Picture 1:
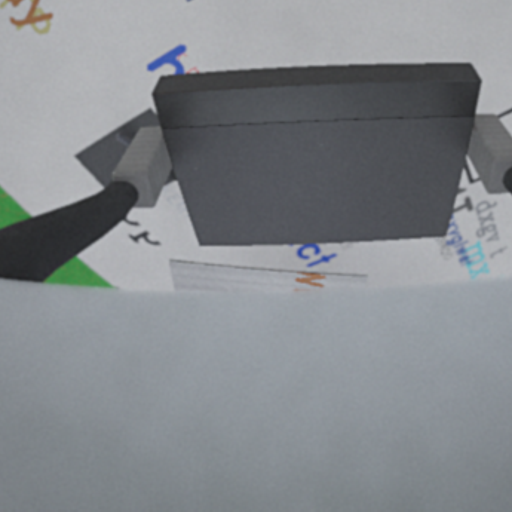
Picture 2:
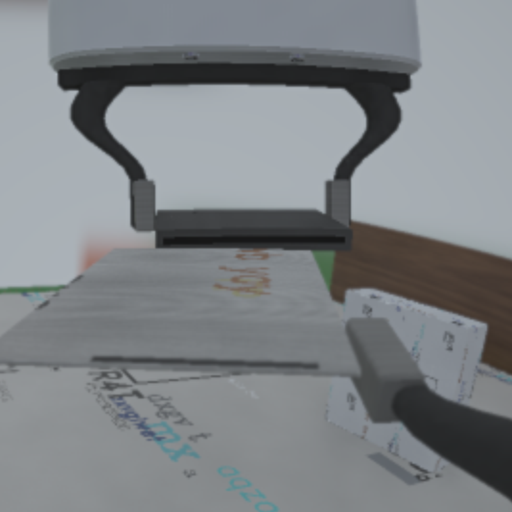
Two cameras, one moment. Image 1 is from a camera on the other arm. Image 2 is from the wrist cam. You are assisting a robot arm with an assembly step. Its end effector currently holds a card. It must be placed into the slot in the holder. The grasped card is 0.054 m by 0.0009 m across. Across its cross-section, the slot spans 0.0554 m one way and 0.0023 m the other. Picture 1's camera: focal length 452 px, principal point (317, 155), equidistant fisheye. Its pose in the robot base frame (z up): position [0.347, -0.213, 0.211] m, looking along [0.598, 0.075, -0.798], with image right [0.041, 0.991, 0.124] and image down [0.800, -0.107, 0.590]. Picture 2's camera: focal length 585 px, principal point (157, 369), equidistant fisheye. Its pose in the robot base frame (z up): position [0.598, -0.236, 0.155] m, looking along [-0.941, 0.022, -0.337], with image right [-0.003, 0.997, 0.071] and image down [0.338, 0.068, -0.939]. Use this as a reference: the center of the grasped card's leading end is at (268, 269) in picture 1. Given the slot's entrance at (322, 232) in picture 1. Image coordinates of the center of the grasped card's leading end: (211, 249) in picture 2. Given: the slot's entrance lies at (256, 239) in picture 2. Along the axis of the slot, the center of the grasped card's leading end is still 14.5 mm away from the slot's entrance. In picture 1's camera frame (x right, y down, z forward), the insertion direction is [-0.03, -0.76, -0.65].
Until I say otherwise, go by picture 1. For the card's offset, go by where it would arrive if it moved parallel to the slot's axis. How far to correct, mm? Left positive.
-14.5 mm

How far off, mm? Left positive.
14.5 mm

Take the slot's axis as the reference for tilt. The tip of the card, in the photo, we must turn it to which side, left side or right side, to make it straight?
left

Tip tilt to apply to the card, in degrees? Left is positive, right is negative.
+10°

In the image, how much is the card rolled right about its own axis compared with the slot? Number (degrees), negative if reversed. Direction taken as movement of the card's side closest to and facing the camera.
0

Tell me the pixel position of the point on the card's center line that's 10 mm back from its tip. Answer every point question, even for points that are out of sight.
(267, 290)

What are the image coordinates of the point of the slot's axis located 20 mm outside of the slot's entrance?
(324, 279)

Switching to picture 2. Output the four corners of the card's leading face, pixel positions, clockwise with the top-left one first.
(119, 248), (305, 250), (305, 253), (119, 251)

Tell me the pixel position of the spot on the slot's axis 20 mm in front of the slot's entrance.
(267, 253)

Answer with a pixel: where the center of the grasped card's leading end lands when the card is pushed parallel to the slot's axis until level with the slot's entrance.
(207, 240)

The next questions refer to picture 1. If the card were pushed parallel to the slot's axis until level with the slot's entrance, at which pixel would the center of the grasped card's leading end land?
(262, 234)
